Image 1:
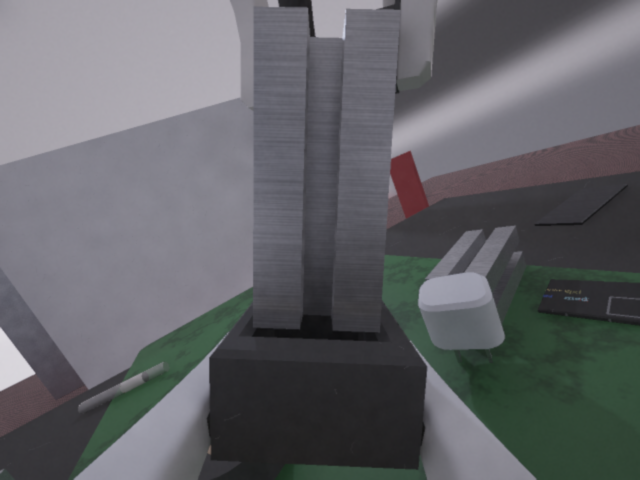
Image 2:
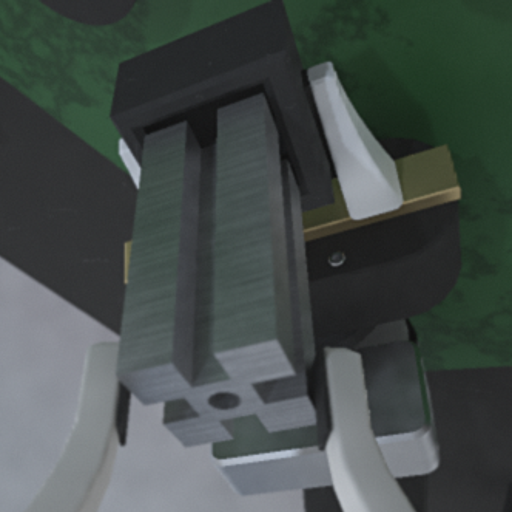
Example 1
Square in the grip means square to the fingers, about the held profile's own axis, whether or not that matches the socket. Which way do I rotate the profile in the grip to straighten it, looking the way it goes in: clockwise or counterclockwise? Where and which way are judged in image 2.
clockwise
